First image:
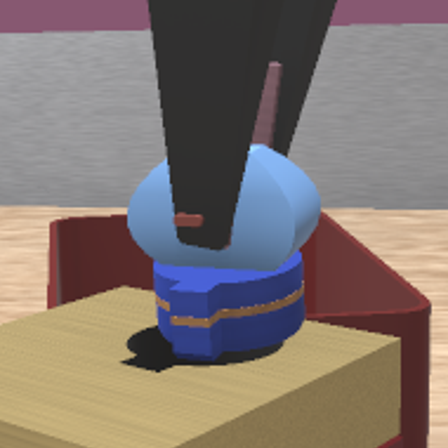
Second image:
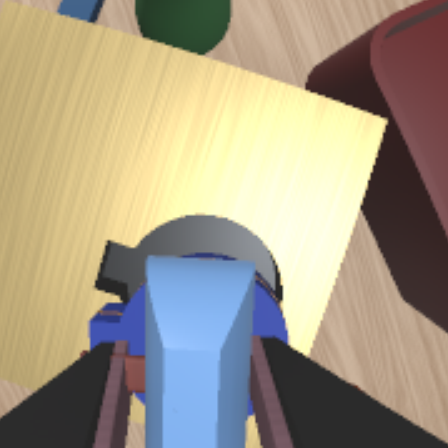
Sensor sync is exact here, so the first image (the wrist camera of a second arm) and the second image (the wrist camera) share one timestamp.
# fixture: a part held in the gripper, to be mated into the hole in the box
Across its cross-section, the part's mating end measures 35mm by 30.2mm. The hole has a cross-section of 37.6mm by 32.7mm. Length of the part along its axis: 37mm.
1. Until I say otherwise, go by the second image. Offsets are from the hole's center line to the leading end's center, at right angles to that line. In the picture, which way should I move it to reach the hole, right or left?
left
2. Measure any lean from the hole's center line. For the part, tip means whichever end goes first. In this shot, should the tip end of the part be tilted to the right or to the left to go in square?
It should be tilted to the left.
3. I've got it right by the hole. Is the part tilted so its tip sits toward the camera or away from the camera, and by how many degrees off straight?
Tip away from the camera, 1.6°
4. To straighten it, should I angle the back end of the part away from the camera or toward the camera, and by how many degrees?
Away from the camera, 1.6 degrees
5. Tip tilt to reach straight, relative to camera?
1.6° toward the camera.
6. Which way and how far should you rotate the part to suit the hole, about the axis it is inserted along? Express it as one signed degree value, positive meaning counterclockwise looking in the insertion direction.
-15.0°
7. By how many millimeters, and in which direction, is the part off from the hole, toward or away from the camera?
5.6 mm away from the camera
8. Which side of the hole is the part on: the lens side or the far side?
the far side
